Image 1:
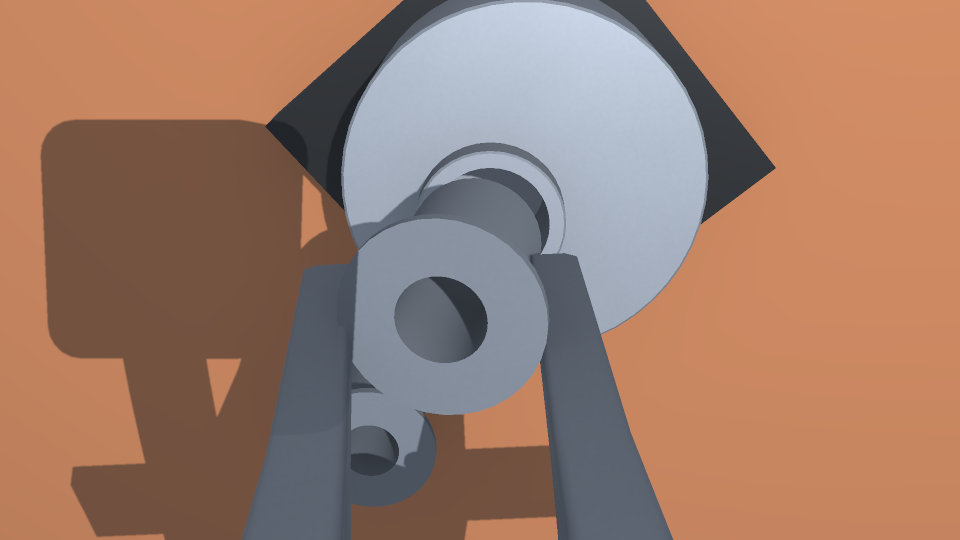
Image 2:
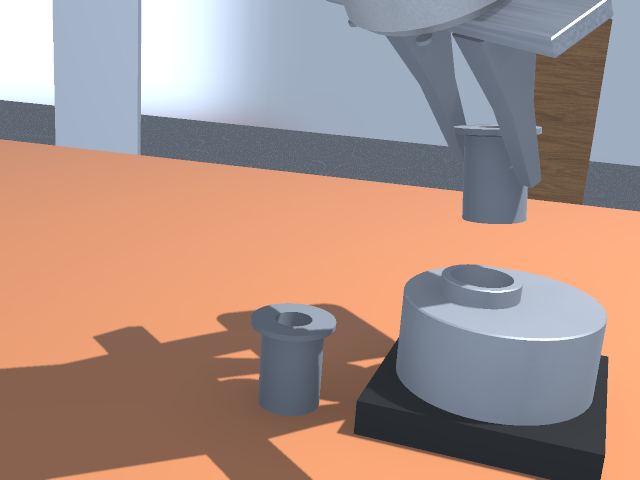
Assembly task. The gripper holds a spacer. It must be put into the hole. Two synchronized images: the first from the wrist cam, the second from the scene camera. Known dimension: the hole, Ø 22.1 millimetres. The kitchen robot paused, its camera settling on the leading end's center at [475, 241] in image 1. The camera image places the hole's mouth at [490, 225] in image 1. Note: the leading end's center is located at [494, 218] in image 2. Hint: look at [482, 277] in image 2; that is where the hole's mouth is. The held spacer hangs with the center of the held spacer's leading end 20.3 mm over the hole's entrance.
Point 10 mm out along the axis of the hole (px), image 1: [489, 243]
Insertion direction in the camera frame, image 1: [0.02, -0.36, 0.93]
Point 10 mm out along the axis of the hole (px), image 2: [485, 249]
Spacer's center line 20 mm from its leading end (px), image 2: [496, 161]
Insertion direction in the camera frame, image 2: [-0.07, 0.95, 0.29]
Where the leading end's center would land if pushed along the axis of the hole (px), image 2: [486, 273]
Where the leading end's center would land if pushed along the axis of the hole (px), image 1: [478, 204]

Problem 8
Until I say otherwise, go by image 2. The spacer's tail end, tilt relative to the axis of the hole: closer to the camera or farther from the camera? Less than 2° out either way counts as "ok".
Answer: Farther

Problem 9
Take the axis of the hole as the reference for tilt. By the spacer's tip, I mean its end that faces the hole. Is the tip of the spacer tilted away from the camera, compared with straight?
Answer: No

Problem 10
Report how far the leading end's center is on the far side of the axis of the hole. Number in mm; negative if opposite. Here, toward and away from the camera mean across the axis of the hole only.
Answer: 4.4

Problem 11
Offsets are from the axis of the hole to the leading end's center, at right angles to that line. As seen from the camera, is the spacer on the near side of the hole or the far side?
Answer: far

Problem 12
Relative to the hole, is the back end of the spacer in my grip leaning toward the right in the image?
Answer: No

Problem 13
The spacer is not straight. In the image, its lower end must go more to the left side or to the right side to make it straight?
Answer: left

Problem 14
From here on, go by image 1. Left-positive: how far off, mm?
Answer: 2.4 mm

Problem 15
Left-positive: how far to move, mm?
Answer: -2.4 mm

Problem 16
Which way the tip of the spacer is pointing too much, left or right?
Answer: It points too much to the right.
